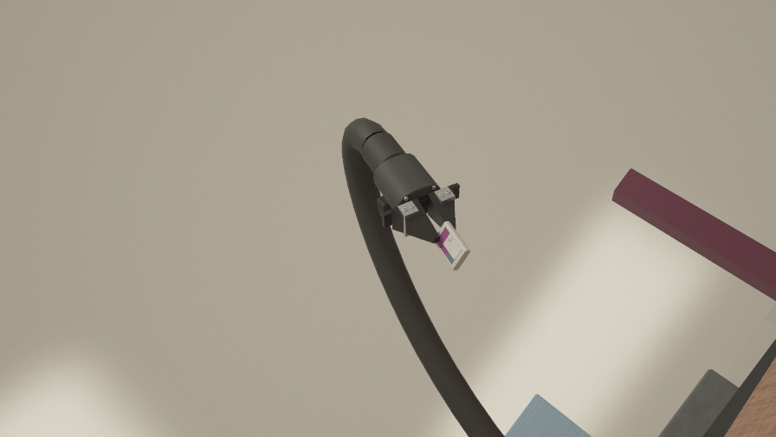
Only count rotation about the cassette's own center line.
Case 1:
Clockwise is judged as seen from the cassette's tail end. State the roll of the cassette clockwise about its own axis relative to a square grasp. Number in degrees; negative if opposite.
-29

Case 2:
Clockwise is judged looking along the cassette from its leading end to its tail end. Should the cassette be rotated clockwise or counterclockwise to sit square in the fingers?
counterclockwise

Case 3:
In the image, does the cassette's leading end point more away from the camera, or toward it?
toward
